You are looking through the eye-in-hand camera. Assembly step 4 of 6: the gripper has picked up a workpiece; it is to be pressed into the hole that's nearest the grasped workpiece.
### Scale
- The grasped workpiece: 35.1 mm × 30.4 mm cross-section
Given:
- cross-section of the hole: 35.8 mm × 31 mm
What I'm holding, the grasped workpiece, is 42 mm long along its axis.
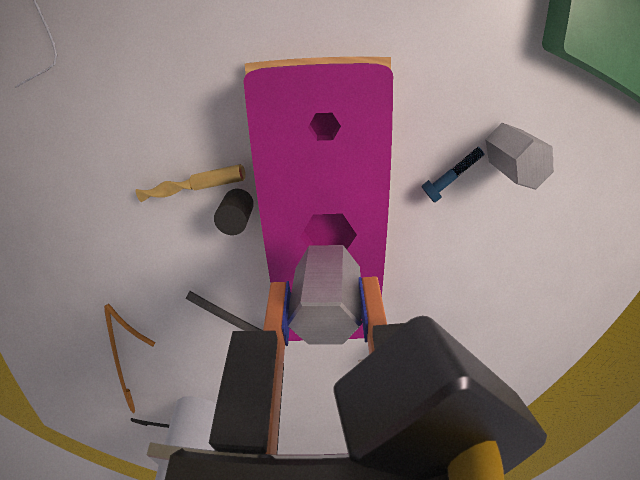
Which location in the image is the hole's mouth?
(328, 235)
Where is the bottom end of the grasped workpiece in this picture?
(327, 266)
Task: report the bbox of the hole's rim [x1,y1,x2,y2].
[301, 213, 355, 256]
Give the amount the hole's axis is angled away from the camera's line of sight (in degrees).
31.4°
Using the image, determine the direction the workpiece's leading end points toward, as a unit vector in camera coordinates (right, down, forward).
[0.07, -0.60, 0.80]
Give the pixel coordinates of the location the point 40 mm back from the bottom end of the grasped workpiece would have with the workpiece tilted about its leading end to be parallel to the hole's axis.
(329, 318)
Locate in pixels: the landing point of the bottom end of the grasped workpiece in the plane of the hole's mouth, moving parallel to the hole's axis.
(326, 235)
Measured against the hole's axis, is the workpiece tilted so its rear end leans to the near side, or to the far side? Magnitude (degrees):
Far side, 4.4°
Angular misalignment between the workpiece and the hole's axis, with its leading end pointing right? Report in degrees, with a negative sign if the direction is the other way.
4.2
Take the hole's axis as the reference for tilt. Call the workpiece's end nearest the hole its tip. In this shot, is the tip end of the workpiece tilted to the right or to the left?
It's tilted to the right.
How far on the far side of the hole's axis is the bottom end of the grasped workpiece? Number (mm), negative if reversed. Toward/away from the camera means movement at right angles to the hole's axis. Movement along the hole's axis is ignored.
-0.2
